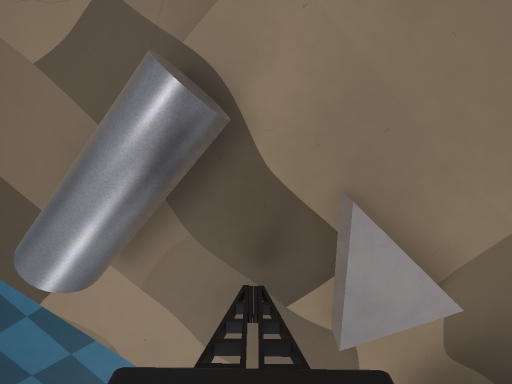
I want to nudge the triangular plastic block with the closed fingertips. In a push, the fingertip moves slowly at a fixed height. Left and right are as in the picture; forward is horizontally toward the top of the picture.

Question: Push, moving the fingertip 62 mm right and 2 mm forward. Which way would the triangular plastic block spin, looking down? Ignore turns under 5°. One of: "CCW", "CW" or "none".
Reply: none

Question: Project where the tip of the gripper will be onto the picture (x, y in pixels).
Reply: (375, 286)

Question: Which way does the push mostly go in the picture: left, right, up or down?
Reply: right

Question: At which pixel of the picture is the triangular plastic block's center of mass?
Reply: (378, 283)

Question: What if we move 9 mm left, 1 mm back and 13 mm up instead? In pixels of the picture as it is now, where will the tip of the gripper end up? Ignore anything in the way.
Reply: (233, 310)

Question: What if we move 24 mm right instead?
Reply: (299, 289)
